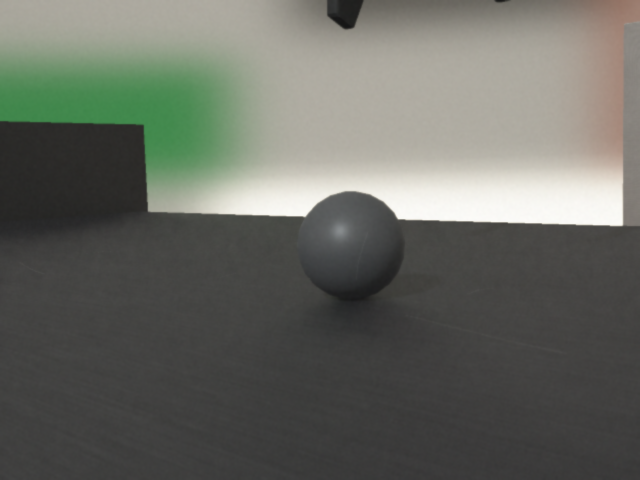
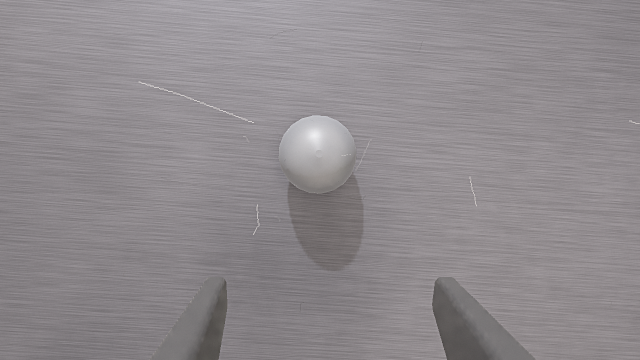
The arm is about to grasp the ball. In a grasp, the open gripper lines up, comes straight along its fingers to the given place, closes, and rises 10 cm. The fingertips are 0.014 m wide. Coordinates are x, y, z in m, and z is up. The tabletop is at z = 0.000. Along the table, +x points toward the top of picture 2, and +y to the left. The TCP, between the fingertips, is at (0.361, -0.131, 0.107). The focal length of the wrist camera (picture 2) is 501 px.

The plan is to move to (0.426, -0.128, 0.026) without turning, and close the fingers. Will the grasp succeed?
No.

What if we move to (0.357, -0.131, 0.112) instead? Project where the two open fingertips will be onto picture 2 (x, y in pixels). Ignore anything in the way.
(224, 309) and (437, 308)

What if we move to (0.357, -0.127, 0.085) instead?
(224, 288) and (406, 288)
